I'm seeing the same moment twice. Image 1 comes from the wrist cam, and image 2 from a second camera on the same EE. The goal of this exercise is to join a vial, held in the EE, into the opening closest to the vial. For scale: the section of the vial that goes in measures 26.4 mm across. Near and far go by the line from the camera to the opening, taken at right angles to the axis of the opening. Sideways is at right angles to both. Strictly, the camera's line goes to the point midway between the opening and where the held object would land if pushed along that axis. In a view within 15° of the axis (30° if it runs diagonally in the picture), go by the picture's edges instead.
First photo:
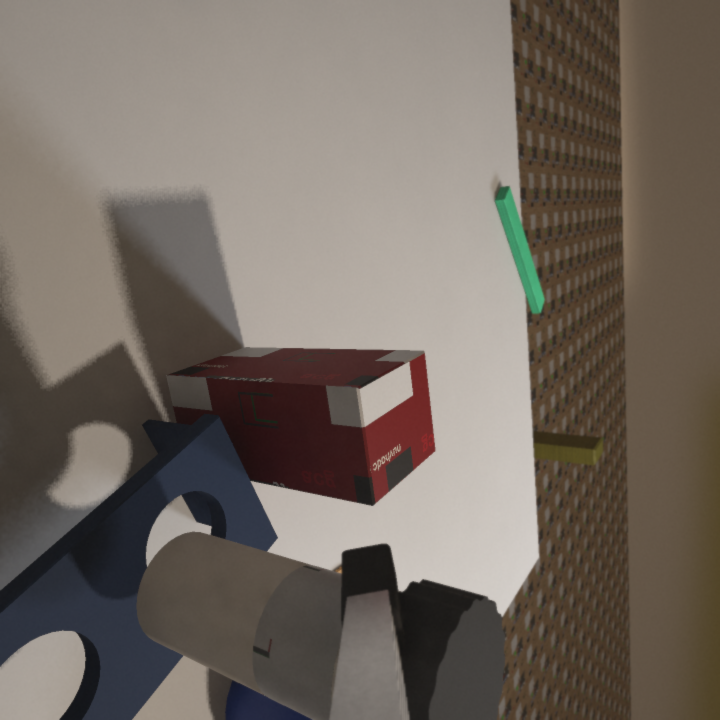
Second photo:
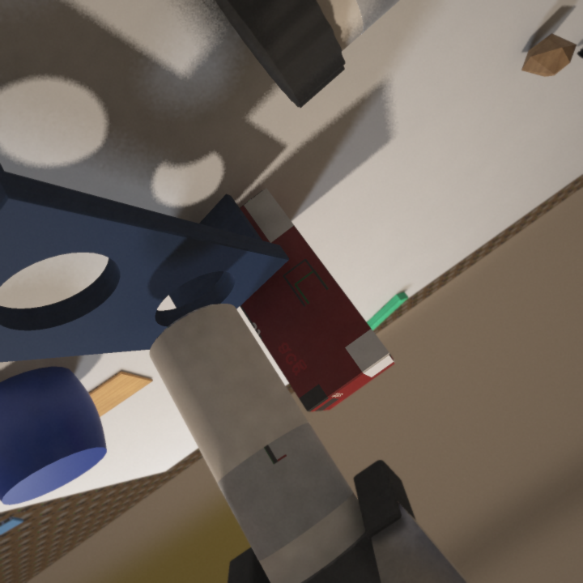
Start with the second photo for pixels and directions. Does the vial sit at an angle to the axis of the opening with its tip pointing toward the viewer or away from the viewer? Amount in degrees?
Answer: 0°
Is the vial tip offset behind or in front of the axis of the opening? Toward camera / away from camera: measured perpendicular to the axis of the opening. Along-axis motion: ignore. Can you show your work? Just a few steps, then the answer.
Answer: The second photo: tip at [193, 330], opening at [196, 300]
The first photo: tip at [181, 585], opening at [189, 540]
Let g be the gap along the axis, d the offset away from the second photo's camera, and s the offset to the right in the second photo
s ≈ -5.3 mm
In the second photo it looks 6.8 mm out along the axis: 0.91 g + 0.42 d + 0.01 s = 6.8
In the first photo it looks 10.4 mm across the axis (down is positive): -0.43 d - 0.9 s = 10.4
Solving: g = 13.6 mm, d = -13.1 mm
=> In front
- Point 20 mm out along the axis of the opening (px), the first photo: [239, 556]
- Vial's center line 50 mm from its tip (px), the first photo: [343, 648]
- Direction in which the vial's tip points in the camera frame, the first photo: [-0.82, -0.03, 0.57]
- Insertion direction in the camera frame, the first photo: [-0.82, -0.03, 0.57]
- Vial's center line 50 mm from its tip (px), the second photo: [290, 497]
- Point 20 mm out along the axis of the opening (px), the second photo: [228, 352]
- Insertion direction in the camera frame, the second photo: [-0.54, -0.77, 0.33]
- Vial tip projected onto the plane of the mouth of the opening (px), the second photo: [170, 292]
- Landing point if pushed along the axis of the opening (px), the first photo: [148, 572]
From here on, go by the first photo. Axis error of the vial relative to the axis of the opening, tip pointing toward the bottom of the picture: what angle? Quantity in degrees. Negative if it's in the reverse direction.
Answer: 0
